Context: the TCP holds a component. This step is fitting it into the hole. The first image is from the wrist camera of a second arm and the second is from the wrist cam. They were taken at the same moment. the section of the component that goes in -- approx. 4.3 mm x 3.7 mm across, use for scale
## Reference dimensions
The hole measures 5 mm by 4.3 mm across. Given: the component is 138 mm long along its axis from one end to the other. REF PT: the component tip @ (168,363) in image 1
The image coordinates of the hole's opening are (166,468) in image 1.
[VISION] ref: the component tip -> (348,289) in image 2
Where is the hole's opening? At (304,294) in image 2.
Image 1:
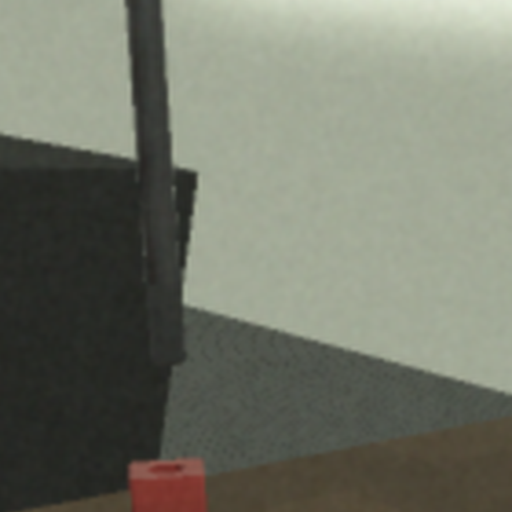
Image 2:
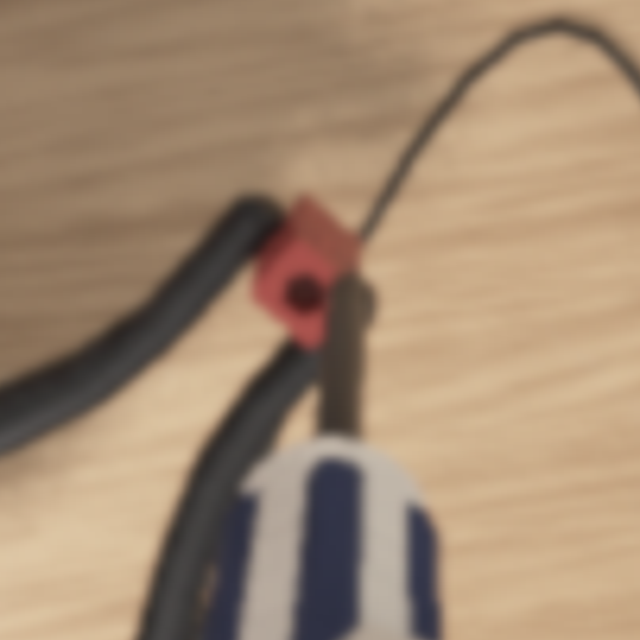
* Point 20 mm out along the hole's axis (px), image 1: (154,303)
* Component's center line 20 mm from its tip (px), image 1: (157,197)
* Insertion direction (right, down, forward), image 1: [0.09, 0.96, 0.27]
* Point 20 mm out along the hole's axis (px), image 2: (297,345)
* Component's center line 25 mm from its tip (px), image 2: (343,357)
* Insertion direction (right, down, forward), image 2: [0.00, -0.35, 0.94]
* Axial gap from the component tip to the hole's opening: 11.8 mm
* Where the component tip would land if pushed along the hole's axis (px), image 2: (350,261)
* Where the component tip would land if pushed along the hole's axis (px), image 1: (175,456)

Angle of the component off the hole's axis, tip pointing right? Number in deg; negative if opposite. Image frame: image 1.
0

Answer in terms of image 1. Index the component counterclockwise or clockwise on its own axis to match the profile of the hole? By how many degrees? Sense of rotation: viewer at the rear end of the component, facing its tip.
Can't tell exactly from this view: probably between 31 degrees clockwise and 6 degrees counterclockwise. I'd look again from closer, or from another side.

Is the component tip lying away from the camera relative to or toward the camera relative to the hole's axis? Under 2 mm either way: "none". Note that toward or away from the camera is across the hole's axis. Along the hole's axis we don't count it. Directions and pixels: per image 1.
Away

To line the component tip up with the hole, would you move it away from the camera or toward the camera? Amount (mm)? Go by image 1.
5.8 mm toward
